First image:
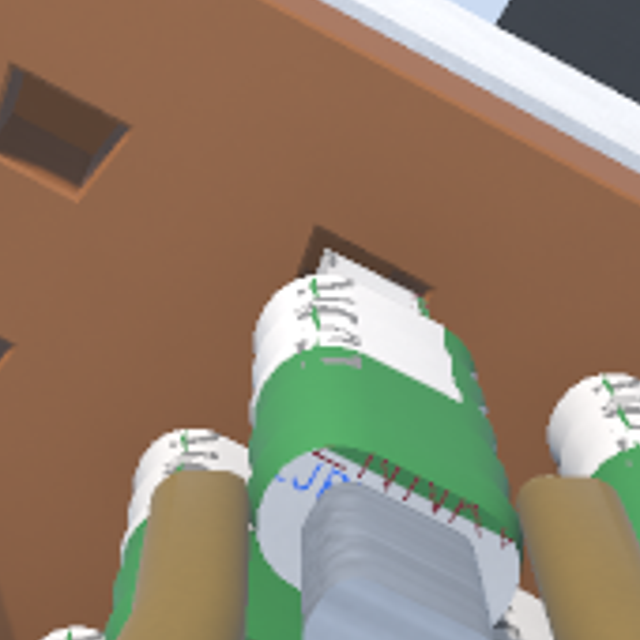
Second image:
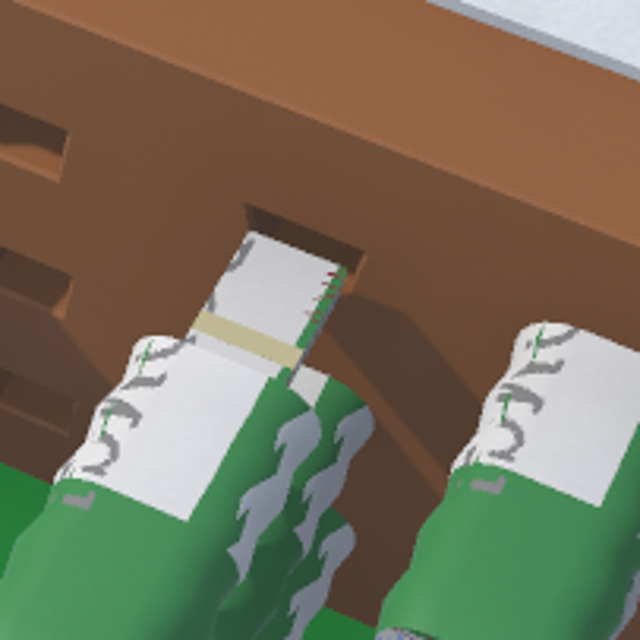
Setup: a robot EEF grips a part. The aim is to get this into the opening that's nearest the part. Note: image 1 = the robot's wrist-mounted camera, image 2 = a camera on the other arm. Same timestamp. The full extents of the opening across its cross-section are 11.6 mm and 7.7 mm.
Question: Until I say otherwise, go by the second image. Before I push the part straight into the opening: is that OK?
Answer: Yes. It's lined up and straight, so slide it straight in.
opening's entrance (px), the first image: (353, 296)
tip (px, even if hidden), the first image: (358, 302)
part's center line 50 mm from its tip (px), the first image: (388, 551)
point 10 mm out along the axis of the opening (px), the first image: (357, 332)
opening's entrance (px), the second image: (303, 255)
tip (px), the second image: (298, 269)
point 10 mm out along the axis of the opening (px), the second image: (257, 333)
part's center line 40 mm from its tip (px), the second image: (101, 609)
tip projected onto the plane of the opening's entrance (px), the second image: (306, 255)
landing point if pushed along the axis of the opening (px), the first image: (357, 296)
